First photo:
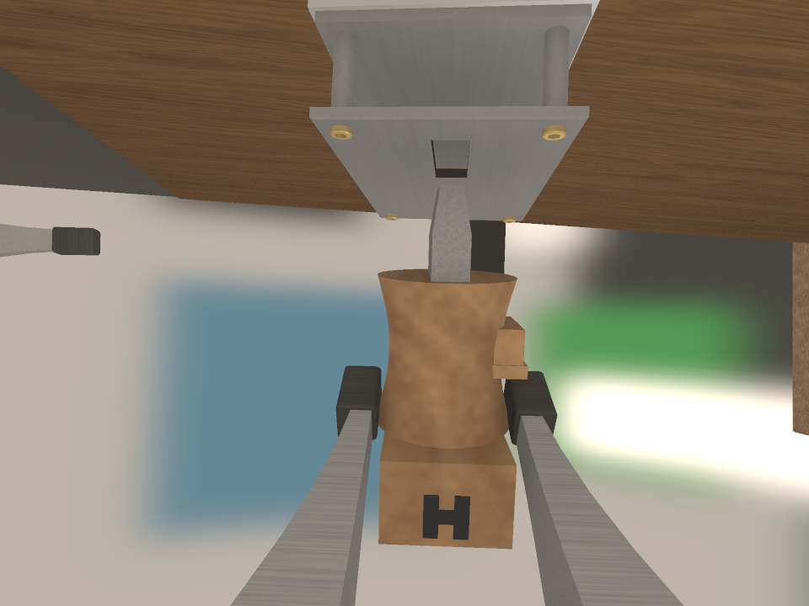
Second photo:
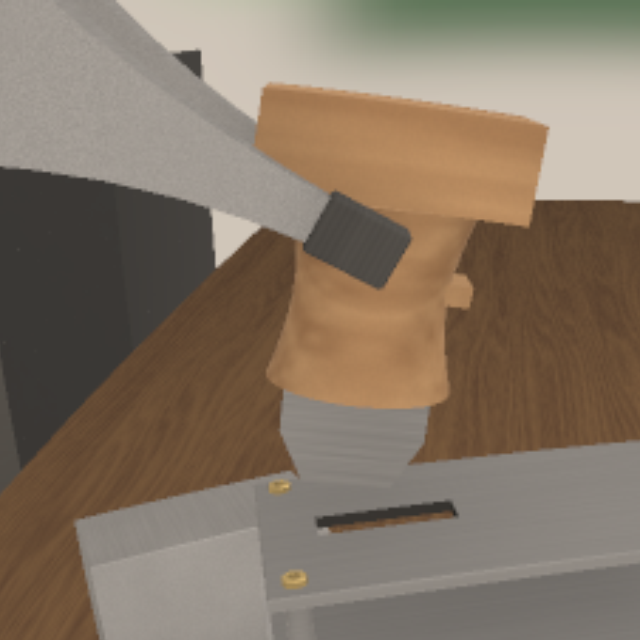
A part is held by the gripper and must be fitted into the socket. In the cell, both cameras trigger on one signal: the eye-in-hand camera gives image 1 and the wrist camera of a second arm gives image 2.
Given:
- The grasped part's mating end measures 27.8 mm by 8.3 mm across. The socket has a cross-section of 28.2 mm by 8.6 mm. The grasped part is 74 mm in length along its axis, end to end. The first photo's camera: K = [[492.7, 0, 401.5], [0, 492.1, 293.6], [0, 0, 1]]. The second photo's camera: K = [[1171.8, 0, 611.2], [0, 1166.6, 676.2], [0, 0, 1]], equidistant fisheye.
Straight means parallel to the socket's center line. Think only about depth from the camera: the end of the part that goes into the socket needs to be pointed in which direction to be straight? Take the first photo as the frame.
Away from the camera

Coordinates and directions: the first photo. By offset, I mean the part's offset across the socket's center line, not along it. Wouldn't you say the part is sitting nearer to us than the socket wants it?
Yes

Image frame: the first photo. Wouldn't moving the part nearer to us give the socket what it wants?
No
